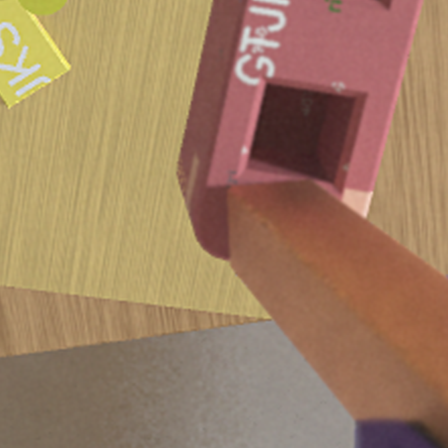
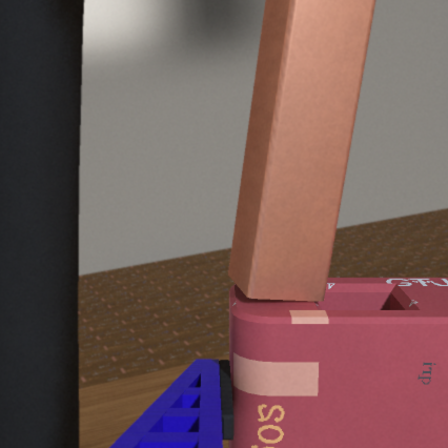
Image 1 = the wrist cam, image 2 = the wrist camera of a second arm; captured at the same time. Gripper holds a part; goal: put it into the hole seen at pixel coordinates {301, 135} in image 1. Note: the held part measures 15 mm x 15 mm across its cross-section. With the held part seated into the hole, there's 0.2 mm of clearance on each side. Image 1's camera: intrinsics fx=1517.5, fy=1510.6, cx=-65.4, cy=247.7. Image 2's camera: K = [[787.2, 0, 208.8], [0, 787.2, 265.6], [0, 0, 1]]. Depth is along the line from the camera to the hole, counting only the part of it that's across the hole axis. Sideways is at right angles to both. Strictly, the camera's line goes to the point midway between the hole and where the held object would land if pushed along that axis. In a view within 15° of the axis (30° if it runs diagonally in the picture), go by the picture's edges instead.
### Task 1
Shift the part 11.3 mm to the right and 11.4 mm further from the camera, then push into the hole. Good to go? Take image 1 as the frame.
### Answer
Not yet. That move goes the wrong way. Tilt the part's back end 6 degrees to the left and 4 degrees further from the camera, pivoting on its tip. Turn it 14 degrees clockwise, as seen from its back end. Move the part 11.3 mm to the right and 11.4 mm nearer to the camera. Then guide it straight in.
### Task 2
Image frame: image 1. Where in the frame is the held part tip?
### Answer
[272, 225]
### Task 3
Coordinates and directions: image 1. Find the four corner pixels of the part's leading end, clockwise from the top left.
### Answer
[226, 186], [315, 178], [318, 264], [230, 271]
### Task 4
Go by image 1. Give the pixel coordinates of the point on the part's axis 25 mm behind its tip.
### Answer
[307, 258]
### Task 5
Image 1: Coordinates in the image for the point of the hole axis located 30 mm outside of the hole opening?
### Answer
[334, 187]
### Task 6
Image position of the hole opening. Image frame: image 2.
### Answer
[359, 296]
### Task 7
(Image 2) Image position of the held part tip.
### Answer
[274, 286]
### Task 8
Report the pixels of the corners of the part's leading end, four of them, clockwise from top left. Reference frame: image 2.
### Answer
[226, 273], [298, 276], [325, 301], [248, 298]
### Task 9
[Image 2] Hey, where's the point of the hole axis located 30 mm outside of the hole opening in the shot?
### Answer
[367, 135]
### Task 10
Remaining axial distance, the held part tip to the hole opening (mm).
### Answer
1.4 mm
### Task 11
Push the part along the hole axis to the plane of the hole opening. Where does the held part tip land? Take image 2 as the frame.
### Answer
[274, 293]
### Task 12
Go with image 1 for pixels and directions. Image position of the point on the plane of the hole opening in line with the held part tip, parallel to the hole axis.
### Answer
[271, 223]
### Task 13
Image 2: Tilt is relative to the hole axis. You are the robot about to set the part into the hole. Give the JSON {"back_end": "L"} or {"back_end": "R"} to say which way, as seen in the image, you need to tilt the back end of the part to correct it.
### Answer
{"back_end": "L"}
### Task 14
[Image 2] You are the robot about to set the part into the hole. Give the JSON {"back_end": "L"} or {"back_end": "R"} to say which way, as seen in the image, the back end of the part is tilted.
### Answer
{"back_end": "R"}
